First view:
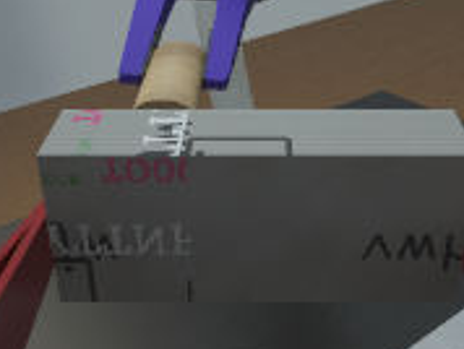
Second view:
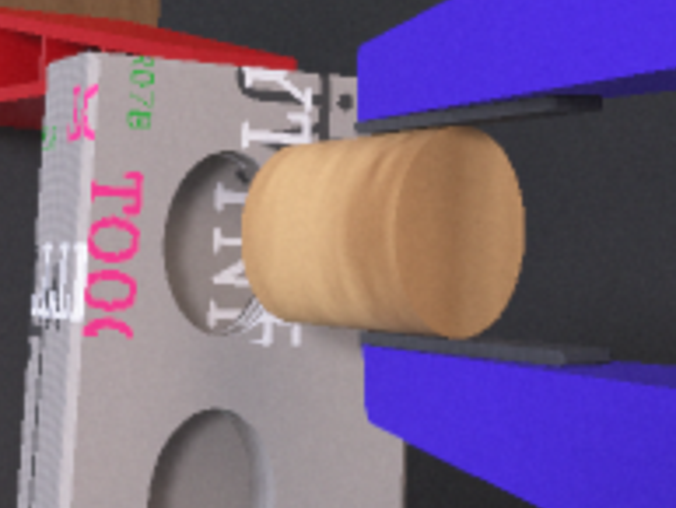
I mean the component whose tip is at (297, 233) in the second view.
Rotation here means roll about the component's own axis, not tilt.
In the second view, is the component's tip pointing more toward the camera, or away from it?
away

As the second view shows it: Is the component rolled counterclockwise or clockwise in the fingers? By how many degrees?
clockwise, 4 degrees

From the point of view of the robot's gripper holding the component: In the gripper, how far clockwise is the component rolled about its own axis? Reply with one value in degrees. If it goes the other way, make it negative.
4
